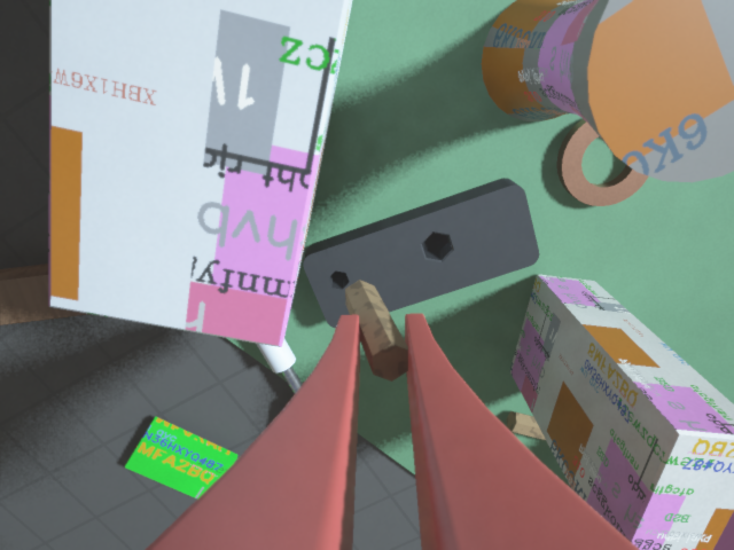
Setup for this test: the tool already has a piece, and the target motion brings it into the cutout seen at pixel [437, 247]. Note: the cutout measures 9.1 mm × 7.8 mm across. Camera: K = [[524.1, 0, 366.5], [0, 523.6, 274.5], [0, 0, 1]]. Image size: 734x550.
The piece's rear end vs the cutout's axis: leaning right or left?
Right
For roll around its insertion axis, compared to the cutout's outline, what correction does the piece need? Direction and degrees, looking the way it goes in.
Counterclockwise 17°
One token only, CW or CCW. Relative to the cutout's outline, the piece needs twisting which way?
CCW
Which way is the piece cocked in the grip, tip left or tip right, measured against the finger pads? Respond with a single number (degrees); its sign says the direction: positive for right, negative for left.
-12
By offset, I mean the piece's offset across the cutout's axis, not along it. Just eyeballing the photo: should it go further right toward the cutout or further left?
It should go further right.
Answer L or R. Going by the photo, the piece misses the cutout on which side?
L
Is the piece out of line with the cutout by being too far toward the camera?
Yes
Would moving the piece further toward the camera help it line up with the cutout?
No
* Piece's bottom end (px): (360, 295)
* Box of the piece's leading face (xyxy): [345, 280, 374, 309]
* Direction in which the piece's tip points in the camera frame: [-0.20, -0.36, 0.91]
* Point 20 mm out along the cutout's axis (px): (450, 273)
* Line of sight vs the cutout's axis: 22 degrees
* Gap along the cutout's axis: 32.8 mm
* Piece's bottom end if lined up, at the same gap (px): (460, 294)
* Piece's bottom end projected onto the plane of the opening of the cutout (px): (357, 247)
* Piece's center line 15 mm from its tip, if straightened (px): (361, 326)
